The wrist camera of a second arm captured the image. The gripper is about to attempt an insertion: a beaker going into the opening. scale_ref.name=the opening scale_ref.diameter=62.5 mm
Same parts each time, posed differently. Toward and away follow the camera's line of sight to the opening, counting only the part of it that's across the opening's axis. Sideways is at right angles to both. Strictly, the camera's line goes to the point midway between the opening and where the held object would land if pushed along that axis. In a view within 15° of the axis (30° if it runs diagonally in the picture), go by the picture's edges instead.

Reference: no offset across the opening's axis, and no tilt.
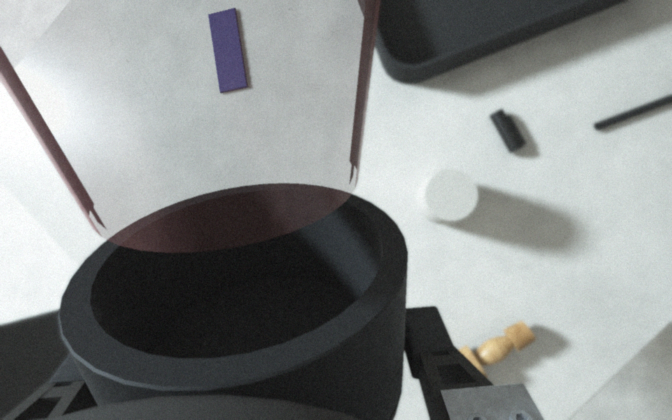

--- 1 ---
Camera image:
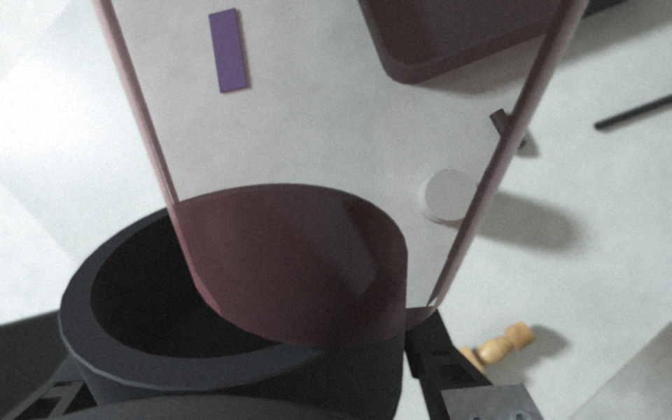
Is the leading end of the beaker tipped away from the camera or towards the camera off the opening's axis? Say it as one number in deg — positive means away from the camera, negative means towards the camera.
+3.2
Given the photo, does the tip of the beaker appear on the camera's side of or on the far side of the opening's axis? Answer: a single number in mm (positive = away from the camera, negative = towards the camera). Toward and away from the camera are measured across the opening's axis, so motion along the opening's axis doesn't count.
-9.4

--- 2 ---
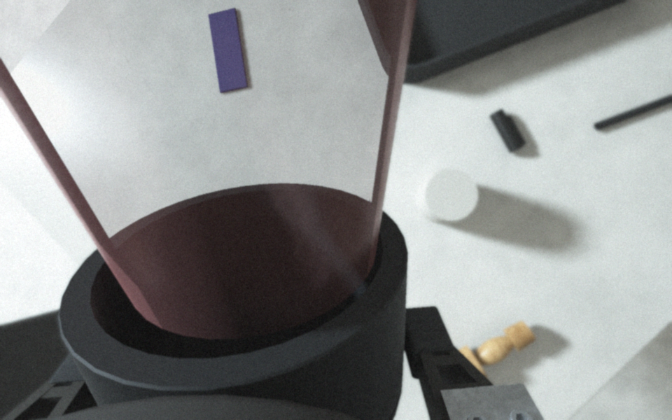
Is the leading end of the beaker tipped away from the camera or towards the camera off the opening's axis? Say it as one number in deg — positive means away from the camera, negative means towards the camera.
0.0
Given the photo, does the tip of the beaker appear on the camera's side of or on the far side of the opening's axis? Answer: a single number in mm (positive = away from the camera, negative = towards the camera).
-2.7

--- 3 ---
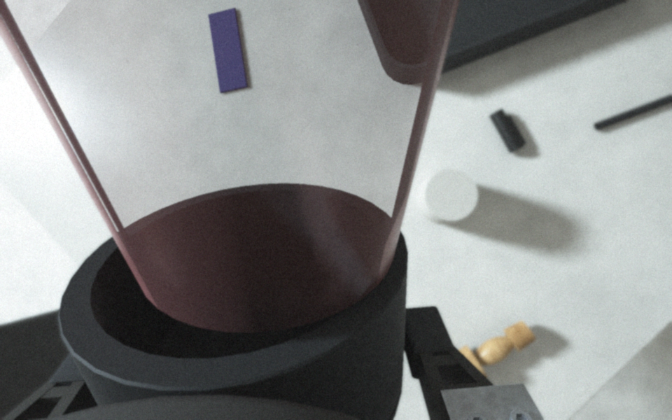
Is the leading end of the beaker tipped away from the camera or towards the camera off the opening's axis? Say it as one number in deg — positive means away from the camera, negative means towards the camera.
+1.7
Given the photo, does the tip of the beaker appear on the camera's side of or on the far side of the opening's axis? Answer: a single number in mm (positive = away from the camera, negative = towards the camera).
-5.1

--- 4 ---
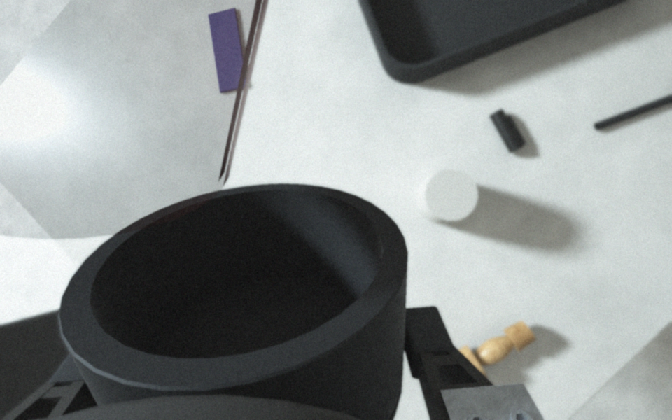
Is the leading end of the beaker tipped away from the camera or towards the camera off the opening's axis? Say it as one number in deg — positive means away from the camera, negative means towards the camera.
+11.8
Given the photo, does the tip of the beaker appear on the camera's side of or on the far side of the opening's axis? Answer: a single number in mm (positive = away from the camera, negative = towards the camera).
+12.3

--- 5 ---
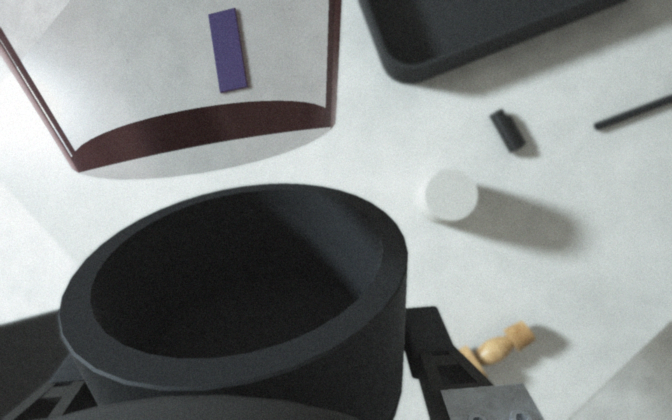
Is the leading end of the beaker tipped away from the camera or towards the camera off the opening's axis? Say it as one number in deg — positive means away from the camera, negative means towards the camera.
-1.5
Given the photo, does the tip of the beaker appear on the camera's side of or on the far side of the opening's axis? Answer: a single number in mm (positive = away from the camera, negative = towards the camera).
+6.8

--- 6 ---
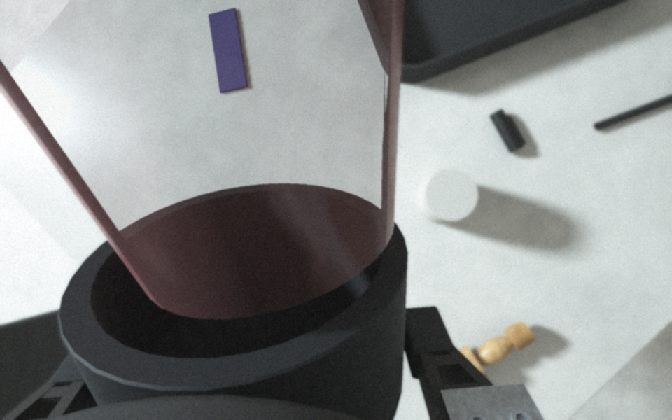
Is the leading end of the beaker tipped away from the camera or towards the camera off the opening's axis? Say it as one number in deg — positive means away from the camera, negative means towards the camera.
-3.5
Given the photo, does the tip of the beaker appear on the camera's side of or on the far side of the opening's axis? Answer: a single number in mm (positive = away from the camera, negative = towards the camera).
-4.6
